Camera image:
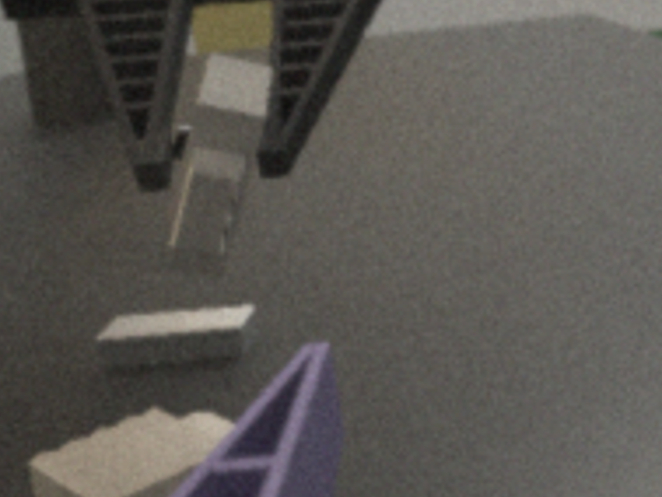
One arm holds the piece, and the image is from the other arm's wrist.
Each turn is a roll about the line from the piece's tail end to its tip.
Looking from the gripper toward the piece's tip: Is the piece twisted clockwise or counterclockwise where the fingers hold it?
counterclockwise
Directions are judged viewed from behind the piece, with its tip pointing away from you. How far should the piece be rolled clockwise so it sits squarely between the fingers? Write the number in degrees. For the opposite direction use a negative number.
21
